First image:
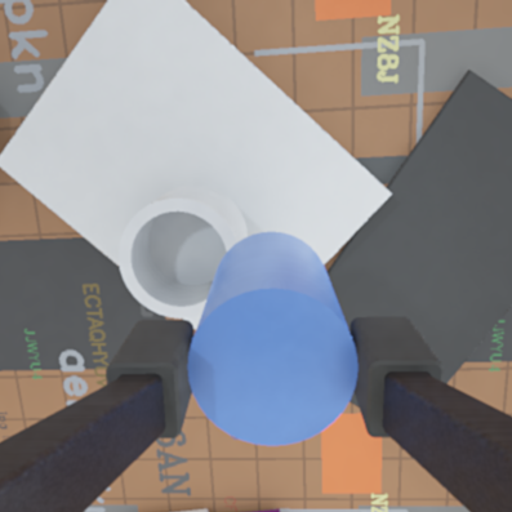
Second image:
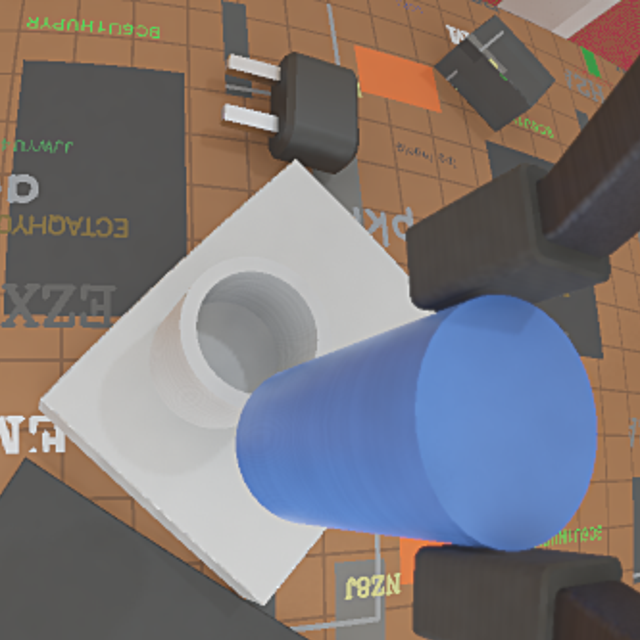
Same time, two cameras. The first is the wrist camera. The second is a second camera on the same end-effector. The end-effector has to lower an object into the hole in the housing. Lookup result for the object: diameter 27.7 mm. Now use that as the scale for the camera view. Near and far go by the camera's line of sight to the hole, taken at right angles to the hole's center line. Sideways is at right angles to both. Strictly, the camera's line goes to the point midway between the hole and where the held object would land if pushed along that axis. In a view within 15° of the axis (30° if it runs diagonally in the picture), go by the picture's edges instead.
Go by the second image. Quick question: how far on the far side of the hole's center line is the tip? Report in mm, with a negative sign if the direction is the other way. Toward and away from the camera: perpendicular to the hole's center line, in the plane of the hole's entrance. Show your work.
The second image: tip at (310,445), hole at (258,331)
The first image: tip at (270,287), hole at (178,260)
Let g be the gap along the axis, d the offset away from the second image's camera, and s the offset downward in the second image
s ≈ 24.2 mm
In the second image it looks -4.0 mm out along the axis: 0.43 g + 0.88 d - 0.18 s = -4.0
In the first image it looks -7.9 mm out along the axis: 0.29 g - 0.42 d - 0.86 s = -7.9
Solving: g = 26.4 mm, d = -12.5 mm
Answer: -12.5
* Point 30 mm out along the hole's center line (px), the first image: (157,289)
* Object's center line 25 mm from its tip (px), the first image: (271,319)
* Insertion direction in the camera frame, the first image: [0.08, -0.31, 0.95]
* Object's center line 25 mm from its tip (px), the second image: (387,436)
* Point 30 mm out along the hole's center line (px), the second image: (319,290)
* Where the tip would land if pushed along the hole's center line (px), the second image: (257,456)
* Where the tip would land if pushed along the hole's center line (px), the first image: (273,262)
